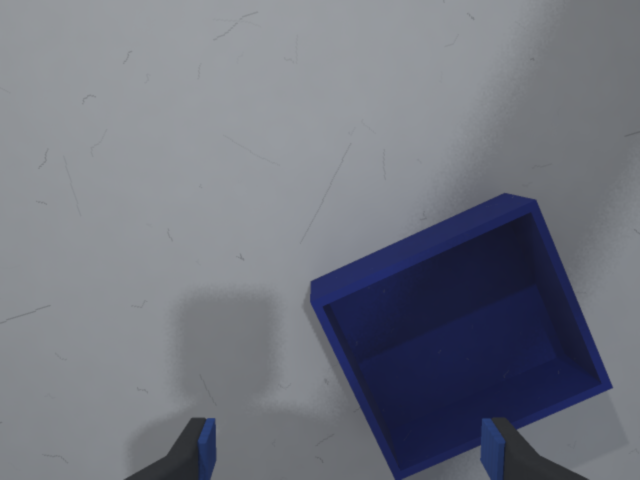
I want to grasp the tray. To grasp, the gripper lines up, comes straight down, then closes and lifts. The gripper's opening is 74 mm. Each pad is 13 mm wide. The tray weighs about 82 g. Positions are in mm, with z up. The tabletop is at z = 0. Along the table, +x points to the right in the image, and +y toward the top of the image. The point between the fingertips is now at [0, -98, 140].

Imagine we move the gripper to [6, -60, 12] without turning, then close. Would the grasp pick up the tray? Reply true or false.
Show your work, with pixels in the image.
Open fingertips: [268, 238] and [422, 239]
Their height above the table: 12 mm
Way in: a finger hits the tray at [435, 244].
Answer: false

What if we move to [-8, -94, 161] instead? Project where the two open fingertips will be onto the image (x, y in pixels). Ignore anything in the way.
[168, 463] and [469, 463]

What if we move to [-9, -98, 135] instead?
[188, 430] and [444, 430]
